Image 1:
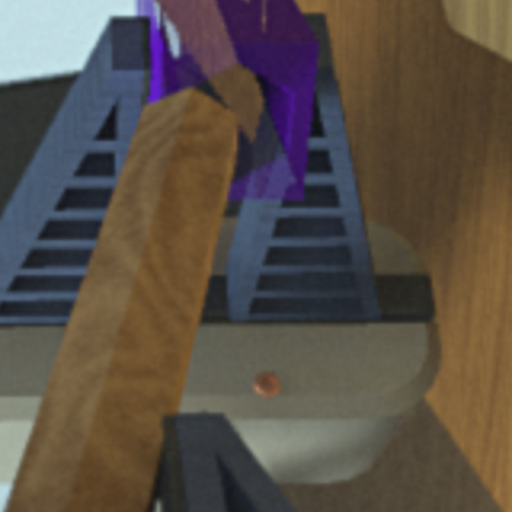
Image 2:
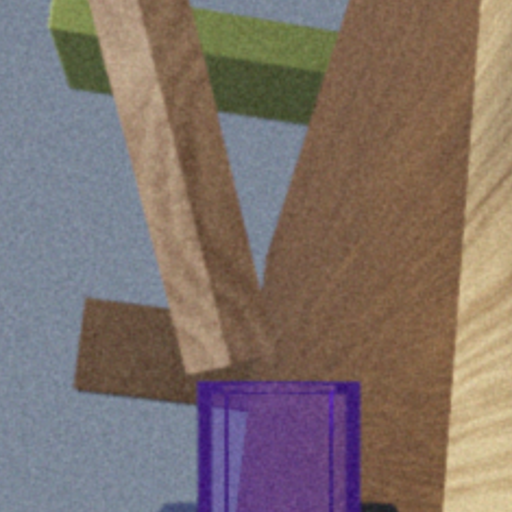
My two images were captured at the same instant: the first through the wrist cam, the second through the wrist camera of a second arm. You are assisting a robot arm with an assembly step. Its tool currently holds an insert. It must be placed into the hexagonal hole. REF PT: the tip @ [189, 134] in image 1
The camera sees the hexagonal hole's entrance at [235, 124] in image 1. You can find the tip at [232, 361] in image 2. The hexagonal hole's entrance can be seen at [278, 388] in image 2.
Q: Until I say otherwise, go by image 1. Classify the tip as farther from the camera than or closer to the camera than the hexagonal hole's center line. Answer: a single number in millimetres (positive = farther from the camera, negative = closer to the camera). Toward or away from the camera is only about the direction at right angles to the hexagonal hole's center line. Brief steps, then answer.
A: Image 1: tip at [189, 134], hexagonal hole at [235, 124]
Image 2: tip at [232, 361], hexagonal hole at [278, 388]
Let g be the gap along the axis, d the offset away from image 1's camera, and s the offset to the right in image 1
s ≈ -5.4 mm
In image 1 it looks -0.7 mm out along the axis: 0.41 g + 0.91 d + 0.04 s = -0.7
In image 2 it looks 3.4 mm out along the axis: 1.0 g + 0.08 d - 0.02 s = 3.4
Solving: g = 3.5 mm, d = -2.1 mm
=> -2.1
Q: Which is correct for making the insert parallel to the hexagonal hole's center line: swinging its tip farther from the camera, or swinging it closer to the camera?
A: Farther
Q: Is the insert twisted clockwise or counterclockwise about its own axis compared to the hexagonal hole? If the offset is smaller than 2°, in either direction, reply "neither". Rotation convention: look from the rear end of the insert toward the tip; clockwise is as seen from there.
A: neither
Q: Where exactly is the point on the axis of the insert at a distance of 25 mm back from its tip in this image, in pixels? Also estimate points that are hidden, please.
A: [151, 269]
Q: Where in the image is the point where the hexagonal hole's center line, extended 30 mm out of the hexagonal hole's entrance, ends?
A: [274, 244]
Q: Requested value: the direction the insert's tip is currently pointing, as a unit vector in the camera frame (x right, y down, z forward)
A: [0.25, -0.65, 0.72]
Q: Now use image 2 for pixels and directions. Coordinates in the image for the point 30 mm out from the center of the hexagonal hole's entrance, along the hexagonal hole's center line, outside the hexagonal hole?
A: [278, 149]
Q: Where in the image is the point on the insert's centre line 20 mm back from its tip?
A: [191, 200]
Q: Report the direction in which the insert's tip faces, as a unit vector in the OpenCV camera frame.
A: [0.24, 0.96, 0.14]
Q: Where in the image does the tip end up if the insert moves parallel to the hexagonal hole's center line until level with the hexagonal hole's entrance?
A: [232, 388]
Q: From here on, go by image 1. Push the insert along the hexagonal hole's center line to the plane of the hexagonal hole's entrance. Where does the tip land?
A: [187, 122]
